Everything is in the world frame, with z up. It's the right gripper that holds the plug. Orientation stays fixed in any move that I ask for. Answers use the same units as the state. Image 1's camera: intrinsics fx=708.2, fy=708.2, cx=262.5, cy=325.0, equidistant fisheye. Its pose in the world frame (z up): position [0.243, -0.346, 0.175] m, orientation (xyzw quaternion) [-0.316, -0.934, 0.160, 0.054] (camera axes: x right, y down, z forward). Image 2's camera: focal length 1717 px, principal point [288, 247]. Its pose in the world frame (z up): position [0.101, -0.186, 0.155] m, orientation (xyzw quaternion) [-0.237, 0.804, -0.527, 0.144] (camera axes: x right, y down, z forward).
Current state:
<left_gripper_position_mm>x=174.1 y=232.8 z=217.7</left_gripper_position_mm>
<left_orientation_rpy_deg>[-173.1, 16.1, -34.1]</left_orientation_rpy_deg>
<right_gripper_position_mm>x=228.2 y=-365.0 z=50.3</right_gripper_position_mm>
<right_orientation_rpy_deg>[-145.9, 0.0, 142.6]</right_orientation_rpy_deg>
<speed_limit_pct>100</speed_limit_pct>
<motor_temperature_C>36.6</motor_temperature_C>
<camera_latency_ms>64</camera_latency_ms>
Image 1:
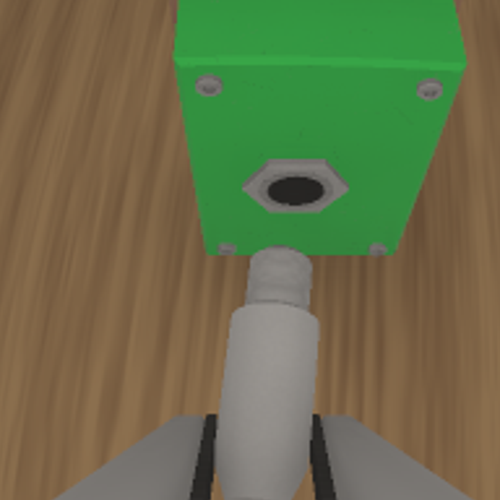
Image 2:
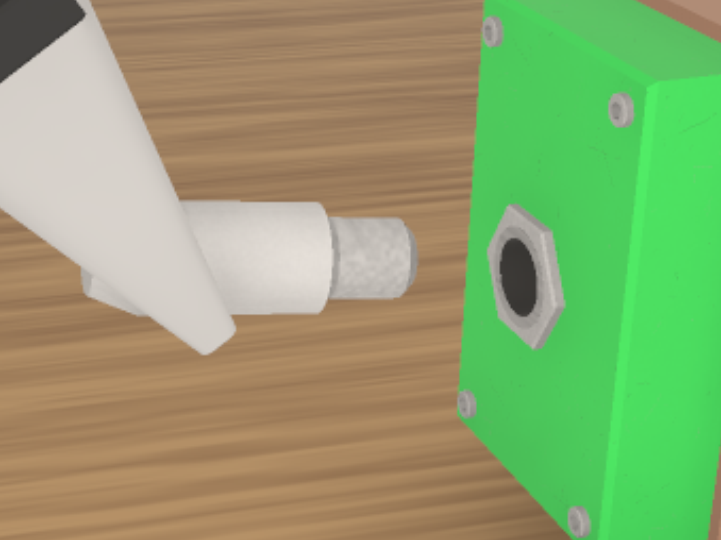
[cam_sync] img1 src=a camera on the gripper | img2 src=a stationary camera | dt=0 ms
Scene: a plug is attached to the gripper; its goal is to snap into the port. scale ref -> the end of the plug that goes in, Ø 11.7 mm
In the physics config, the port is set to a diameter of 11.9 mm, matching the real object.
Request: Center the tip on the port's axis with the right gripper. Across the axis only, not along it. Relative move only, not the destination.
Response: x=-2.5 y=1.9 z=-4.1
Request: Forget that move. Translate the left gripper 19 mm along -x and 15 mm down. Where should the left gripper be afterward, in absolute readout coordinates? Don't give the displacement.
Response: x=155.1 y=232.8 z=202.7
